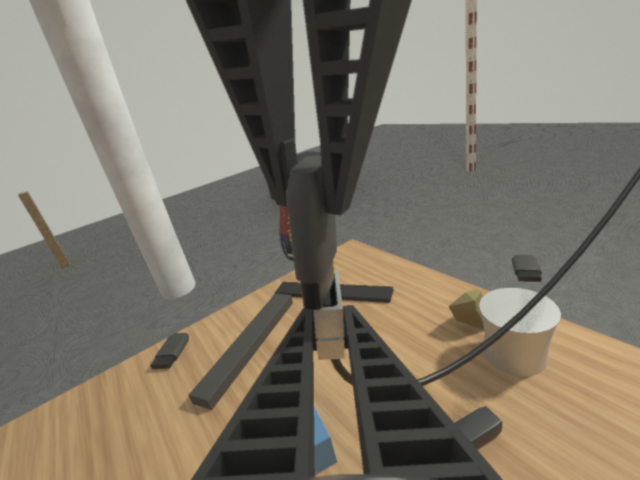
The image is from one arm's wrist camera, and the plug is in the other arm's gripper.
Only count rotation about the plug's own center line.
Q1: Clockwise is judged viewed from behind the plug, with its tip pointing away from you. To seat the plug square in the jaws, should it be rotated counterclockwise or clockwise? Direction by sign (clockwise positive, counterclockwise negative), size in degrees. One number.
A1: +16
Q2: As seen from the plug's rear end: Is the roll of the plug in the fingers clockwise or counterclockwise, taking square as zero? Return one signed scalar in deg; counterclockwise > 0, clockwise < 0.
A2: +16
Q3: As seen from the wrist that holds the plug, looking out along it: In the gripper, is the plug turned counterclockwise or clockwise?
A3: counterclockwise
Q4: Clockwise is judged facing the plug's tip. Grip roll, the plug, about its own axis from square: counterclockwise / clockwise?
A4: clockwise
